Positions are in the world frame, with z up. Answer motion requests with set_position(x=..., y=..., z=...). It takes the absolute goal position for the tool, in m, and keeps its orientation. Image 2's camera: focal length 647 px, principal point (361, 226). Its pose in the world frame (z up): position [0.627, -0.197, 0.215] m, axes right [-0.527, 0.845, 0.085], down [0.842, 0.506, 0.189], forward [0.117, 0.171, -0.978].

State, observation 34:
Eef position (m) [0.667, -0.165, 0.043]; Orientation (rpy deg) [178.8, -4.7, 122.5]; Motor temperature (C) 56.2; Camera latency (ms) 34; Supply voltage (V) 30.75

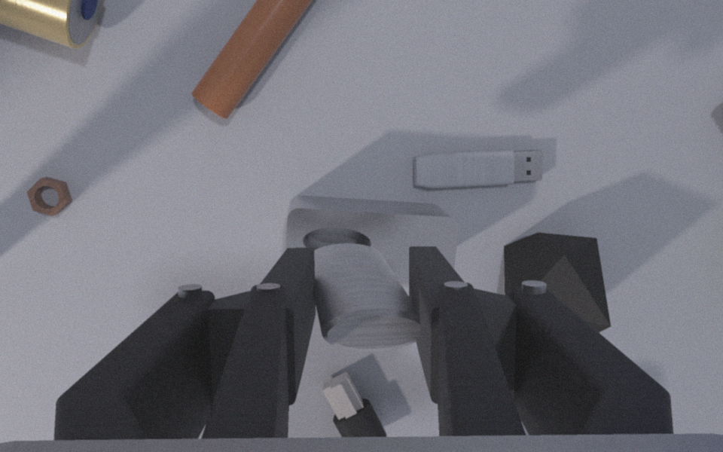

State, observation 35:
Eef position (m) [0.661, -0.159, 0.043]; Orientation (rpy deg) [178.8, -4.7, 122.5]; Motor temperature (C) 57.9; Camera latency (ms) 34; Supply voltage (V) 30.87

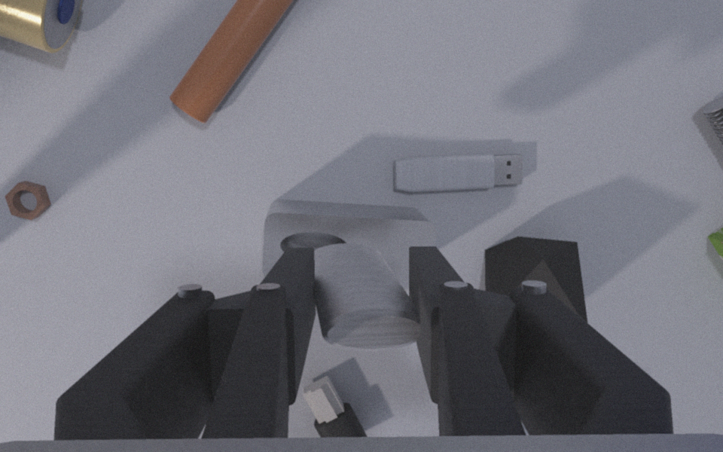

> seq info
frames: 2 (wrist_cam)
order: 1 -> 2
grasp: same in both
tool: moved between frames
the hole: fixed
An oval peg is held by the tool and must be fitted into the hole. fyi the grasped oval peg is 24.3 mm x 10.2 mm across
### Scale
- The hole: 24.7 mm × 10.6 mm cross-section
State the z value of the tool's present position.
0.043 m
